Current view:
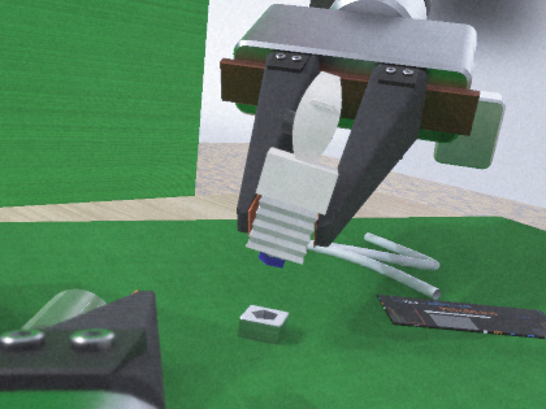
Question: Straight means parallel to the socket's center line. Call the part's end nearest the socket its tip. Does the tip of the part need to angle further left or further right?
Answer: Further right
